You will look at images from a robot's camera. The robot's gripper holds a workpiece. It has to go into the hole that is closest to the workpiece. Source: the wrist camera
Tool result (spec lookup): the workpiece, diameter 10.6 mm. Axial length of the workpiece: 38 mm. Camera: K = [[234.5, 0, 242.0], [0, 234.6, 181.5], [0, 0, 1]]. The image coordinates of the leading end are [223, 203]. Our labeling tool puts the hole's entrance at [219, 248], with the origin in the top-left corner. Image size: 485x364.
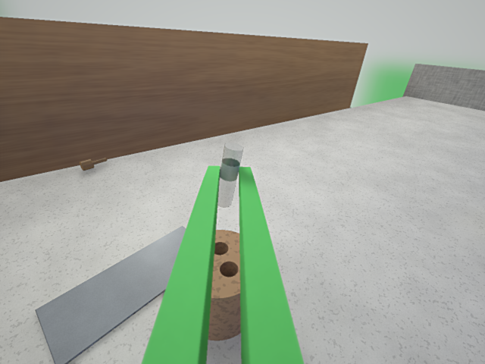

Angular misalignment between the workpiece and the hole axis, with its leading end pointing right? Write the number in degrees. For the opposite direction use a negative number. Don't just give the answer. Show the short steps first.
Leading end at [223, 203]
30 mm back along its center line: [231, 159]
If it were straight, that would be at [223, 159]
The difference has a component of 7.9 px right
At about 1.79 px/mm, that's 7.9 / 1.79 = 4.4 mm
Its back end leans asin(4.4 / 30) = 8° that way, so its leading end points left
Answer: -8

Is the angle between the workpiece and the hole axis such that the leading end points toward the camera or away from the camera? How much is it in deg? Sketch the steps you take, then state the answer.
If it were straight, the workpiece would be seen about 53° from end-on
It's seen about 55° from end-on
Its back end leans 55 - 53 = 2° away from the camera, so its leading end points toward the camera
Answer: toward, 2 degrees

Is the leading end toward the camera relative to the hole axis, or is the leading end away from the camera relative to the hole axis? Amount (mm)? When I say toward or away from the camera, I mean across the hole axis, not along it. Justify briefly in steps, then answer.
Leading end at [223, 203], hole at [219, 248]
Gap along the axis ≈ 34.8 mm
Pushed straight in, it lands at [222, 242]
Its miss has a component of 5.4 px away from the camera
Scale that way ≈ 1.09 px/mm
Offset = 5.4 / 1.09 = 5.0 mm
Answer: away, 5.0 mm

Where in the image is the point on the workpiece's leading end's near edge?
[223, 207]

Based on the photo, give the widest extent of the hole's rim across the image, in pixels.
17 px

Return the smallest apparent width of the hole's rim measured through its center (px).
13 px

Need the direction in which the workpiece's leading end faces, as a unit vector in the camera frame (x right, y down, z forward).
[-0.20, 0.85, 0.49]

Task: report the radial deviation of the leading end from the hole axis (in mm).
5.3 mm
